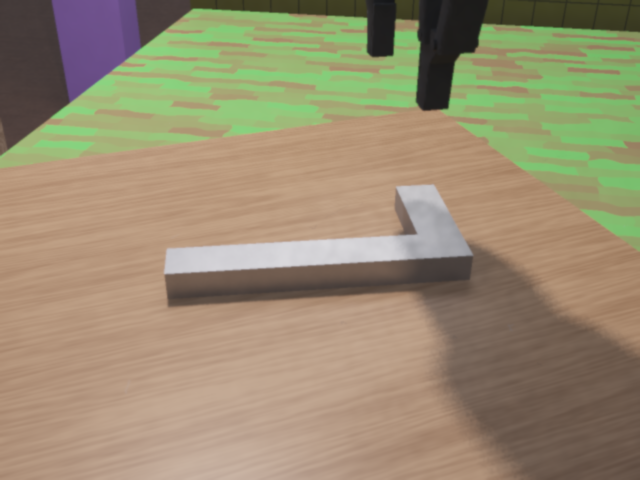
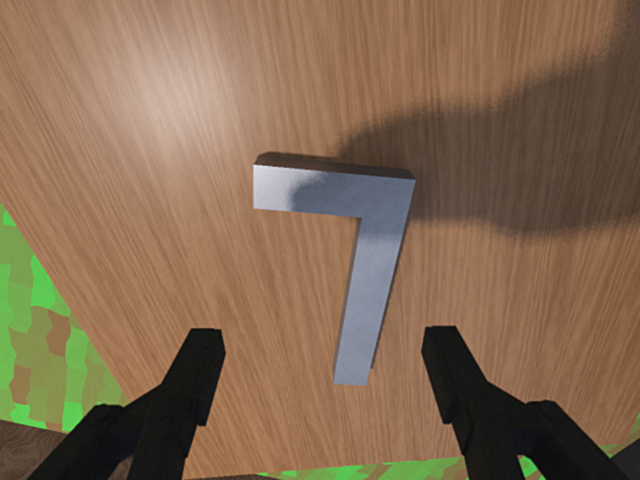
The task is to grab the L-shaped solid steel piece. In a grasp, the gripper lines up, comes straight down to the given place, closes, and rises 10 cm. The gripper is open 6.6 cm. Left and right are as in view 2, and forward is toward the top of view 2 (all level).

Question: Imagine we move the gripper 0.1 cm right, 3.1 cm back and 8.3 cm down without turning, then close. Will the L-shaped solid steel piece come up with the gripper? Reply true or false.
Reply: false

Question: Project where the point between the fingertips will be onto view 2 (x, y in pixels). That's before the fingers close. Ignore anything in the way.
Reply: (324, 271)

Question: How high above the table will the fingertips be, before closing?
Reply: 0.8 cm

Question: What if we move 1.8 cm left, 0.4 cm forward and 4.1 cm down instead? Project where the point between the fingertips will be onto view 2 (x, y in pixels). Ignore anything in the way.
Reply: (280, 260)
